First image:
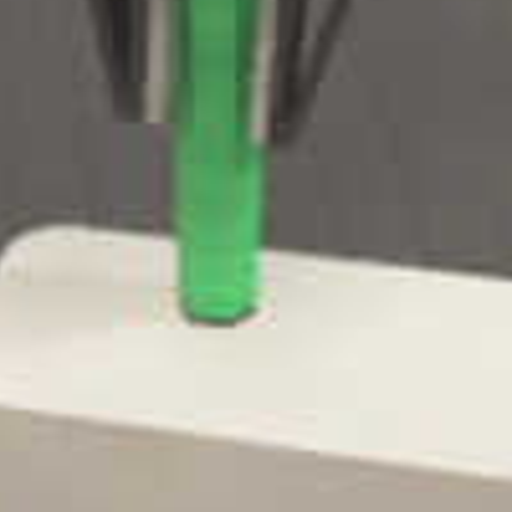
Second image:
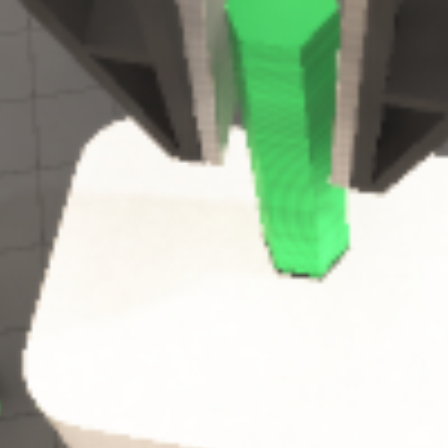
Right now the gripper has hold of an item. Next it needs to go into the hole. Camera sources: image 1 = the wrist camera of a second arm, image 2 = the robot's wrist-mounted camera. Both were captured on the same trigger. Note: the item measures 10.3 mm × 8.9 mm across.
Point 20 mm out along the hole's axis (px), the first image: (219, 170)
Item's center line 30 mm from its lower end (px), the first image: (220, 88)
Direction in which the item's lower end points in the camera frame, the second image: [0.10, 0.47, 0.88]
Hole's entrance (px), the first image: (216, 305)
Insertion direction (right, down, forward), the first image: [0.06, 0.80, 0.60]
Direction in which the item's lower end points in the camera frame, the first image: [0.06, 0.80, 0.60]
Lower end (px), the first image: (217, 297)
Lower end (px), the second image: (305, 237)
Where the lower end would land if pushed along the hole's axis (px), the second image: (306, 242)
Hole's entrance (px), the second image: (305, 241)
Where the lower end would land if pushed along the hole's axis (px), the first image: (216, 306)

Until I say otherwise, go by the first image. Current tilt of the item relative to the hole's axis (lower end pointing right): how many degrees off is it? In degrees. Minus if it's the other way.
0
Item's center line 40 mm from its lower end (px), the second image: (285, 60)

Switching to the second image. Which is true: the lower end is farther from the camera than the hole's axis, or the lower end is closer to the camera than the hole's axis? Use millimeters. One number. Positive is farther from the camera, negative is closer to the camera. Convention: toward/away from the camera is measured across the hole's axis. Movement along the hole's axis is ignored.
0
